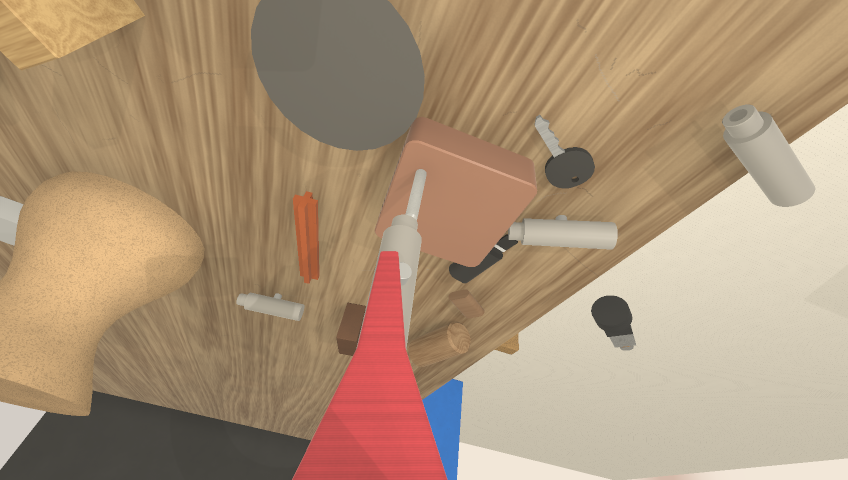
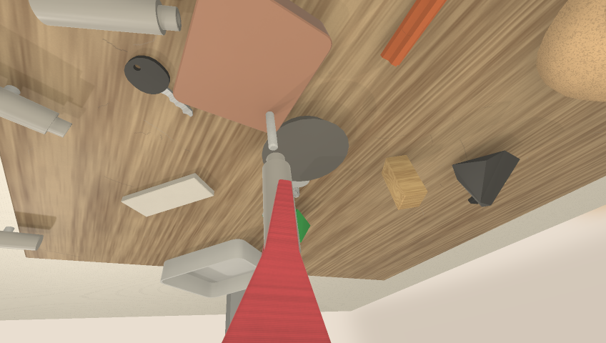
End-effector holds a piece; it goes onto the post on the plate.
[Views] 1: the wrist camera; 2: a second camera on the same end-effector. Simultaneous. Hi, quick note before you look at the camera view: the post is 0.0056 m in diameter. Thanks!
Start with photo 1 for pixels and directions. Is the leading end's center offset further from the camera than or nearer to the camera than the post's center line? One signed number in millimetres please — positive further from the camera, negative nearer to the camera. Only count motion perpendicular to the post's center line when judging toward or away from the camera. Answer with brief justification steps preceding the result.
Photo 1: leading end at (405, 222), post at (410, 219)
Photo 2: leading end at (275, 158), post at (273, 148)
Let g be the gap along the axis, d the offset away from photo 1's camera, and s the offset to the right in photo 1
s ≈ -2.0 mm
In photo 1 it looks 1.9 mm out along the axis: 0.72 g + 0.69 d + 0.01 s = 1.9
In photo 2 it looks 6.4 mm out along the axis: 0.7 g - 0.66 d - 0.28 s = 6.4
Solving: g = 5.5 mm, d = -3.0 mm
So: -3.0

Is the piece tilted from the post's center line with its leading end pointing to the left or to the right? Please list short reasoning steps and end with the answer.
Leading end at (405, 222)
10 mm back along its center line: (401, 241)
If it were straight, that would be at (400, 240)
The difference has a component of 1.0 px to the right
At about 2.45 px/mm, that's 1.0 / 2.45 = 0.4 mm
Its back end leans asin(0.4 / 10) = 2° that way, so its leading end points to the left
So: Left

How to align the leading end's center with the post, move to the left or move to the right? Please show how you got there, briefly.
Leading end at (405, 222), post at (410, 219)
Gap along the axis ≈ 5.5 mm
Pushed straight on, it lands at (407, 213)
Its miss has a component of 4.5 px to the left
Scale that way ≈ 2.27 px/mm
Offset = 4.5 / 2.27 = 2.0 mm
So: Right

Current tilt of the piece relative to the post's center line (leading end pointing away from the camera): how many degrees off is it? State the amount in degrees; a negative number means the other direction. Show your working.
If it were straight, the piece would be seen about 47° from end-on
It's seen about 49° from end-on
Its back end leans 49 - 47 = 2° further from the camera, so its leading end points nearer to the camera
So: -2
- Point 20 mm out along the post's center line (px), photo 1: (402, 254)
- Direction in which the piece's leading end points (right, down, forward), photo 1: [0.10, -0.77, 0.63]
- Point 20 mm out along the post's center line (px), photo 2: (276, 173)
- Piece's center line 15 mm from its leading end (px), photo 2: (277, 177)
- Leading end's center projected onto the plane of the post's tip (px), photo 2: (274, 152)
